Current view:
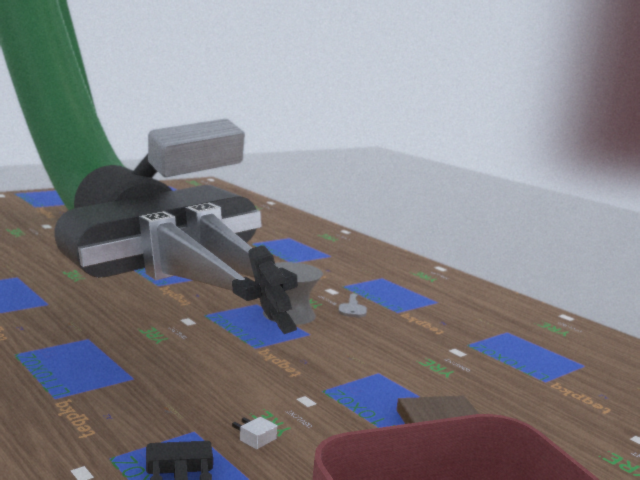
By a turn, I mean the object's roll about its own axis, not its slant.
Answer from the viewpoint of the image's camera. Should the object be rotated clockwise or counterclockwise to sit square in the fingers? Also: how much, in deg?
9° clockwise

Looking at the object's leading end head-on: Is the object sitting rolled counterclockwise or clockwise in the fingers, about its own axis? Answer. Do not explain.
counterclockwise

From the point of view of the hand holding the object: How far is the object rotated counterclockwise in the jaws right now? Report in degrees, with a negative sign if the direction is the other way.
-9
